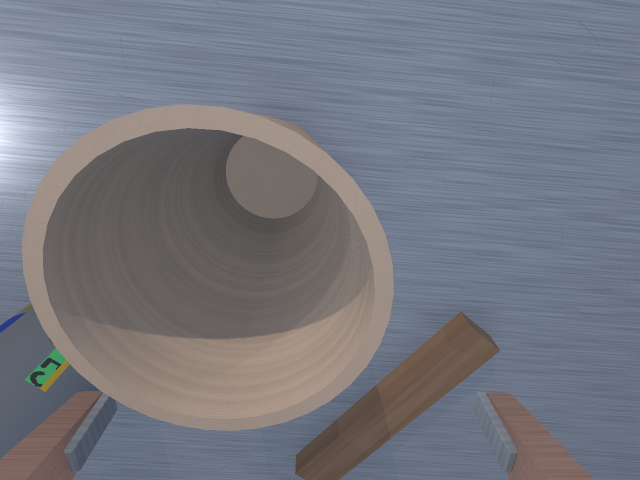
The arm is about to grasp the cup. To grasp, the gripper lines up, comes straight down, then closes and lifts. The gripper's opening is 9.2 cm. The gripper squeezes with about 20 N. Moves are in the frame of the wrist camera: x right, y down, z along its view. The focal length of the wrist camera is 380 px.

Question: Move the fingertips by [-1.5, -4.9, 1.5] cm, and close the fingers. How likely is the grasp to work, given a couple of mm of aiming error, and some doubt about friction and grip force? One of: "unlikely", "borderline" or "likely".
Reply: likely
